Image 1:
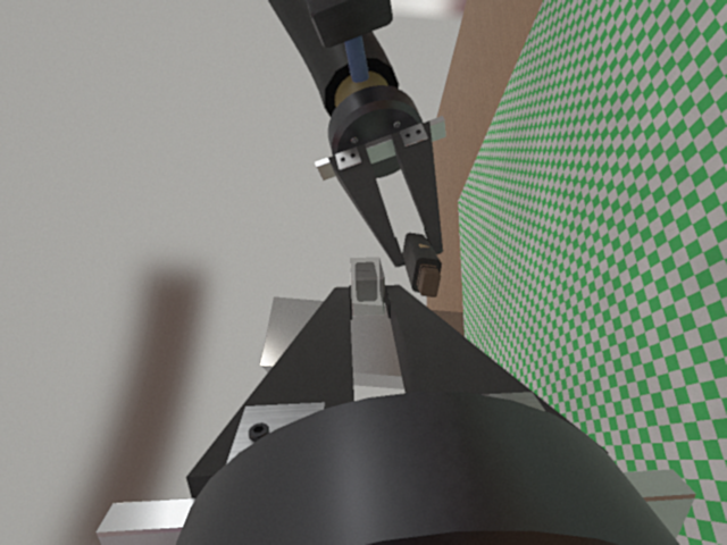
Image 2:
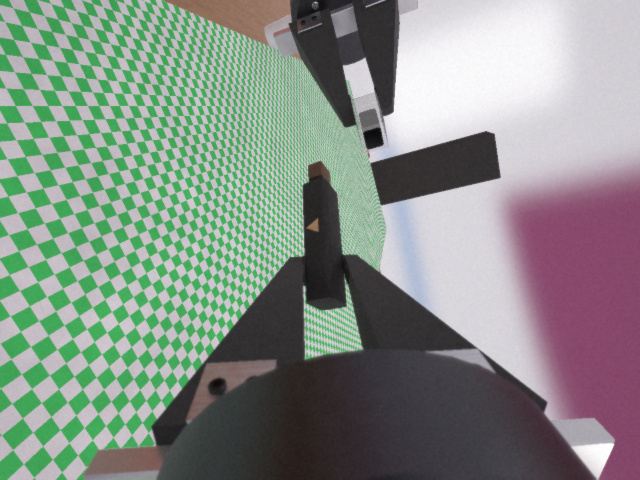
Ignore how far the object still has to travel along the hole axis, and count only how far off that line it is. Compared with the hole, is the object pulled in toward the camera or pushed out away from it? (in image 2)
Pushed out
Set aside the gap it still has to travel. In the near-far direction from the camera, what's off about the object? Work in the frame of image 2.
It's too far from the camera.
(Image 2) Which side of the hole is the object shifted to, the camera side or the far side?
The far side, 11.5 mm.
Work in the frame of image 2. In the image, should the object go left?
No
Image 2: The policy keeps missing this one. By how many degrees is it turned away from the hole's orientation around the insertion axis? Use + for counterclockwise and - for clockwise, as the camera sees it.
9°
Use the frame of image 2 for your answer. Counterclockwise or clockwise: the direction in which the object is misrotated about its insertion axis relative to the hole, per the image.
counterclockwise
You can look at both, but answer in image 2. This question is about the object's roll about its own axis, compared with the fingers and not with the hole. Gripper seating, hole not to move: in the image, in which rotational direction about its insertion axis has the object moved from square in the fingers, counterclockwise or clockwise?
Counterclockwise
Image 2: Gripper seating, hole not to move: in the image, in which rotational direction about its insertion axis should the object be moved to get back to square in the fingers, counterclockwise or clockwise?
Clockwise
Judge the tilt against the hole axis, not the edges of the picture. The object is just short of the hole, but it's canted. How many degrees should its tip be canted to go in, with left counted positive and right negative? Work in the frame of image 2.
+3°
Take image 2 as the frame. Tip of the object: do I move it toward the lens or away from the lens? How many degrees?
Away from the lens, 5°
